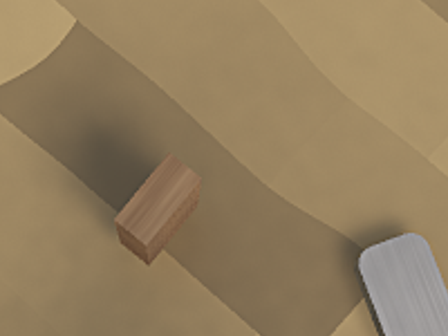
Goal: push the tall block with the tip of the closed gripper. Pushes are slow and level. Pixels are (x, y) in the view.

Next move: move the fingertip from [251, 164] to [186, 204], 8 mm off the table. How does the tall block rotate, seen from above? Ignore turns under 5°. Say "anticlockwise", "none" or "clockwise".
none
